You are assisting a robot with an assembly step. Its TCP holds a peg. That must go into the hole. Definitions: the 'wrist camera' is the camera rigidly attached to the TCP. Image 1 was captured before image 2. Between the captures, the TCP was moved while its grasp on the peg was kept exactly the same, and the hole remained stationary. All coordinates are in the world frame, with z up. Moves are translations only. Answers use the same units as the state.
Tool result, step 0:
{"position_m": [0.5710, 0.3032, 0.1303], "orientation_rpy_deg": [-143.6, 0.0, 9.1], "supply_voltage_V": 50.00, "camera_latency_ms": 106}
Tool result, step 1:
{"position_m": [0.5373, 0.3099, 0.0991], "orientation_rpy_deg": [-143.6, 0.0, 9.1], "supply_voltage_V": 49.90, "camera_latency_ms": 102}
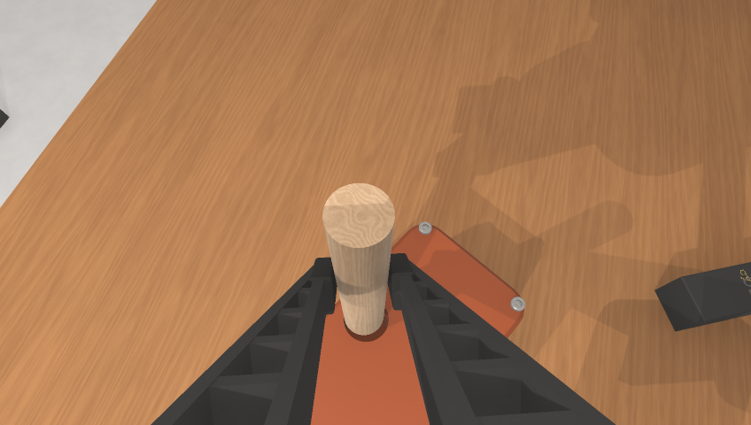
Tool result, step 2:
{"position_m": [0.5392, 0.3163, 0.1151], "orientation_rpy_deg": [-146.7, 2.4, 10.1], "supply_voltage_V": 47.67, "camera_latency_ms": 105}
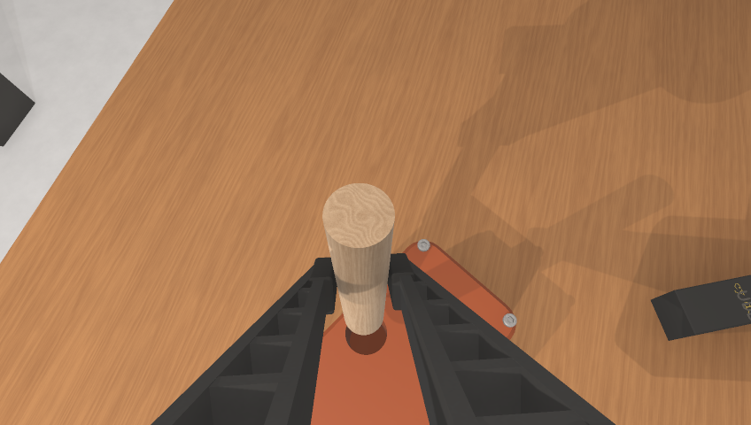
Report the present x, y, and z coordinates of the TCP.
[0.5392, 0.3163, 0.1151]

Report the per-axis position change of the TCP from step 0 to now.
[-0.0318, 0.0131, -0.0152]
